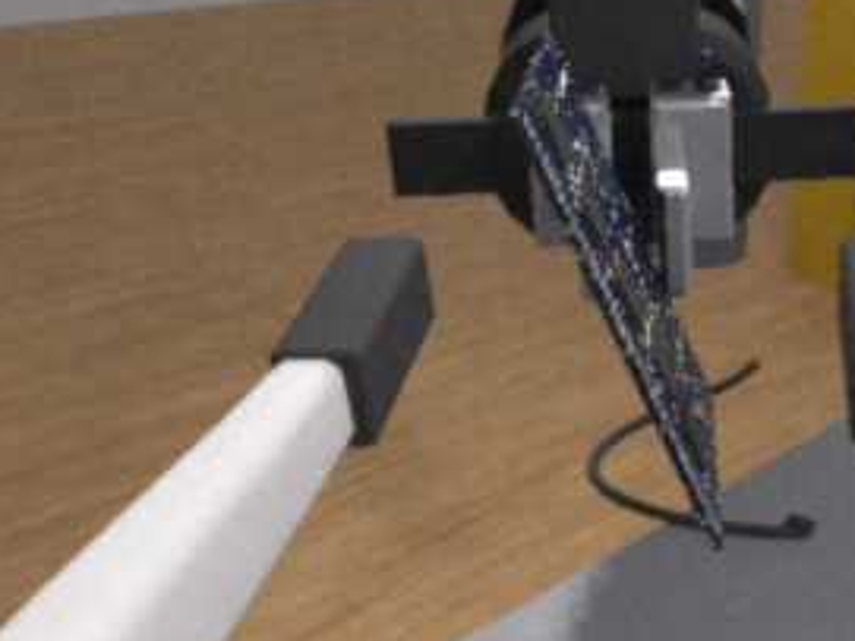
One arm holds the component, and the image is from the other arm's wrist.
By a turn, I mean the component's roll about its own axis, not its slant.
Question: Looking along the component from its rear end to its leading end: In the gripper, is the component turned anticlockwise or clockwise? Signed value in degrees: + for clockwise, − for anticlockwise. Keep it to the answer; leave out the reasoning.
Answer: 20
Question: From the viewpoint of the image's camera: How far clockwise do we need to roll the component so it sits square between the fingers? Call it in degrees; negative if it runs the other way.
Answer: 20
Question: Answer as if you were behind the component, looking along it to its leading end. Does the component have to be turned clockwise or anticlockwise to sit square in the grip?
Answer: anticlockwise
